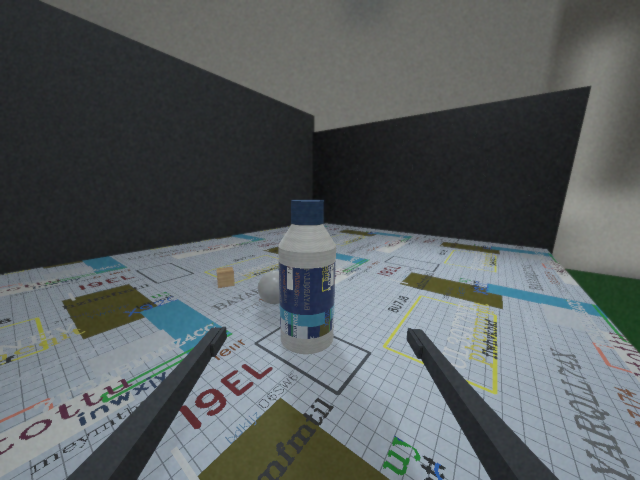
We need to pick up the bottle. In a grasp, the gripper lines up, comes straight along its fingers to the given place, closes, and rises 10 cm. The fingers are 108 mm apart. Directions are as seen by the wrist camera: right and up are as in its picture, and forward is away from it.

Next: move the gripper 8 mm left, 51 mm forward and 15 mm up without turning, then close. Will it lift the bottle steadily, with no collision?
No.
